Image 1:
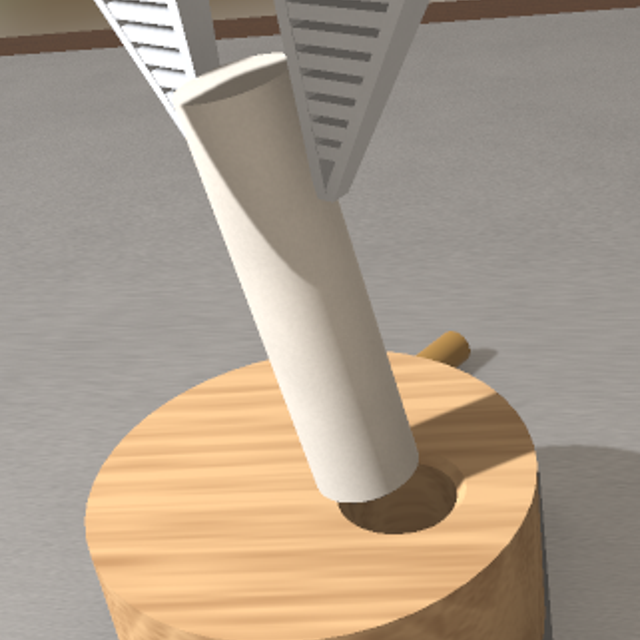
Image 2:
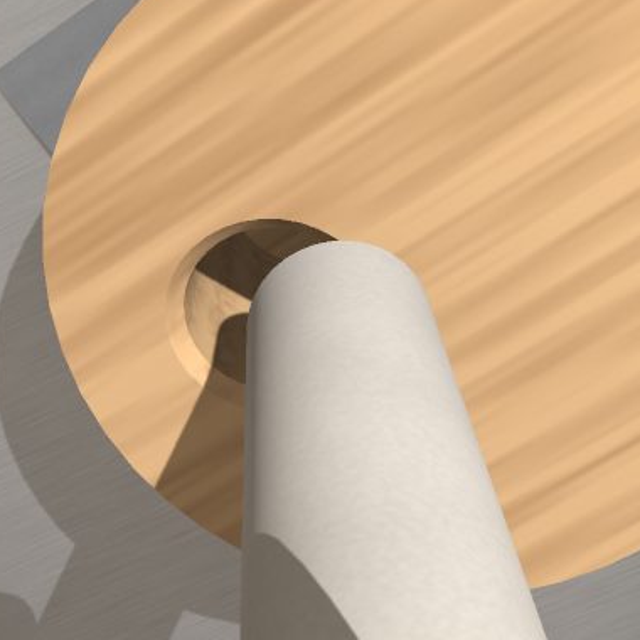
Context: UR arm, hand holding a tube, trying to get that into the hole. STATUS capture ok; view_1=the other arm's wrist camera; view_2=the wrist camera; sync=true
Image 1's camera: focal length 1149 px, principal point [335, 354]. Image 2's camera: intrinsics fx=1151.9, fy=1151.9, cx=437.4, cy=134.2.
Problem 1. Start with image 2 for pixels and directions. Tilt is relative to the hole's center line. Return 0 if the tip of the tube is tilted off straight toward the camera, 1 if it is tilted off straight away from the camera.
1
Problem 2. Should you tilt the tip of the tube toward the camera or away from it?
toward
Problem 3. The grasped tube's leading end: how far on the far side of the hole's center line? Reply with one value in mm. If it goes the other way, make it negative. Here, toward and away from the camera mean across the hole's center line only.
-2.0
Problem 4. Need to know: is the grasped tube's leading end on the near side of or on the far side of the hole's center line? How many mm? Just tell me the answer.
near side, 2.0 mm
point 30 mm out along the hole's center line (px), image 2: [236, 461]
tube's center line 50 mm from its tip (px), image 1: [298, 270]
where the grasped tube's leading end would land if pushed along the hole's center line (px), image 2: [340, 316]
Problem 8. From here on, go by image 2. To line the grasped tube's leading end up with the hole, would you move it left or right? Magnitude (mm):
left, 8.2 mm
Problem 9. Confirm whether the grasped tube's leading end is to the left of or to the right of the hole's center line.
right
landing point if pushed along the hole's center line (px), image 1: [369, 478]
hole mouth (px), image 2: [273, 318]
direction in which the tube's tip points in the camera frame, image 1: [0.28, 0.83, 0.48]
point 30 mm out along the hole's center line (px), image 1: [385, 373]
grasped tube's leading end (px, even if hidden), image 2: [339, 323]
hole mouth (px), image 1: [401, 490]
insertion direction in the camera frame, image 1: [0.14, 0.83, 0.53]
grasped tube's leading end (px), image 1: [368, 471]
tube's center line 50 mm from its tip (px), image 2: [379, 575]
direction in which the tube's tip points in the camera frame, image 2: [-0.15, -0.26, 0.95]
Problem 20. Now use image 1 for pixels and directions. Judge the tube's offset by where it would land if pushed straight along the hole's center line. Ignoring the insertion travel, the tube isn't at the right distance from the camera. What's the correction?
Bring it closer to the camera.
